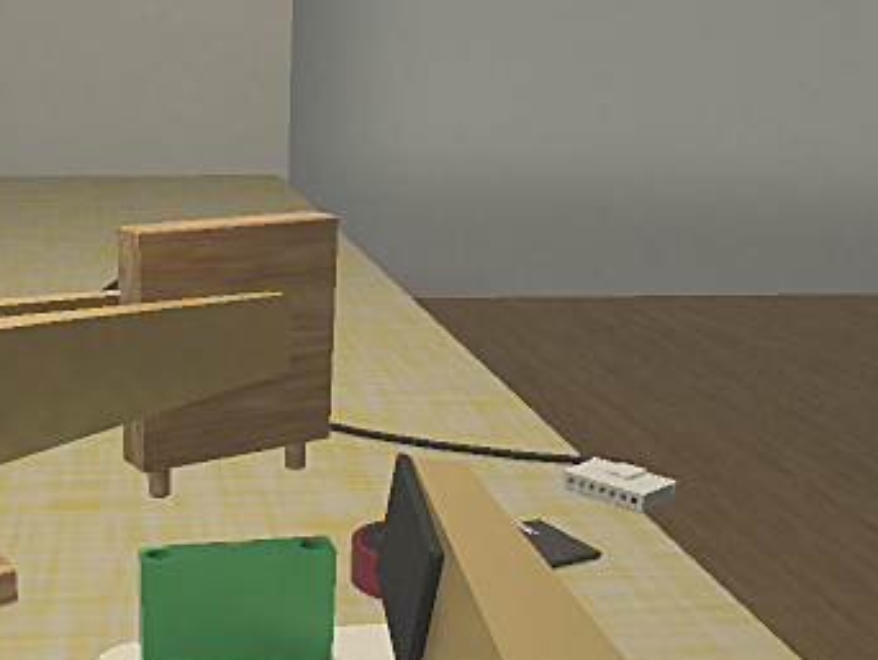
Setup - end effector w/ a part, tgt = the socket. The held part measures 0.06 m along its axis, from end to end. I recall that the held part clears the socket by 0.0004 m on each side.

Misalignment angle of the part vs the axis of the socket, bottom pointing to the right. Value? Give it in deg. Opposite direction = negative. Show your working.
Bottom at [229, 481]
50 mm back along its center line: [230, 267]
If it were straight, that would be at [230, 267]
The difference has a component of 0.0 px to the left
At about 4.56 px/mm, that's 0.0 / 4.56 = 0.0 mm
Its back end leans asin(0.0 / 50) = 0° that way
=> 0
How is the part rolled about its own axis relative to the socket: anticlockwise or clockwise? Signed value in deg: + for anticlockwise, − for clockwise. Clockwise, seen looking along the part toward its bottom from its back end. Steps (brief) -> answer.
Across its bottom, its midline runs from [150, 497] to [303, 466]
Matched to the socket, that would run from [140, 486] to [316, 476]
So it's rolled about 21° anticlockwise
=> +21
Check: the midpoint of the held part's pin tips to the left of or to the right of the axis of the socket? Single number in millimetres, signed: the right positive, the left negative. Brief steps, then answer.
Bottom at [229, 481], socket at [236, 549]
Gap along the axis ≈ 16.4 mm
Pushed straight in, it lands at [229, 545]
Its miss has a component of 7.7 px to the left
Scale that way ≈ 4.17 px/mm
Offset = 7.7 / 4.17 = 1.8 mm
=> -1.8
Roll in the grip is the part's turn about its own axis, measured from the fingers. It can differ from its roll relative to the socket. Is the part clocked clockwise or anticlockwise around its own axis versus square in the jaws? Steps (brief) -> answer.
Across its bottom, its midline runs from [150, 497] to [303, 466]
Square in the fingers, that would run from [156, 501] to [295, 463]
So it's rolled about 8° clockwise
=> clockwise
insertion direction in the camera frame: [0.00, 0.93, 0.37]
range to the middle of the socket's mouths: 27.8 cm
